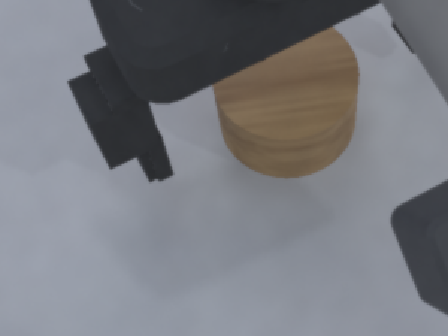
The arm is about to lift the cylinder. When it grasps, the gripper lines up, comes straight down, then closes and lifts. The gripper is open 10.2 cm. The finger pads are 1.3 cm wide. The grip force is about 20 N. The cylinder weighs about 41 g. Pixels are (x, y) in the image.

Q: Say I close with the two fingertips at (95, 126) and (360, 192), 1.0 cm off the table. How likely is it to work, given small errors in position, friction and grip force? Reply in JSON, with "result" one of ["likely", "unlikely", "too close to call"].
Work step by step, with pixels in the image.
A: Way in: clear.
The fingers overlap it by 2.1 cm from their tips.
They meet a corner or a slope.
That's too steep for friction to hold.
Answer: {"result": "unlikely"}
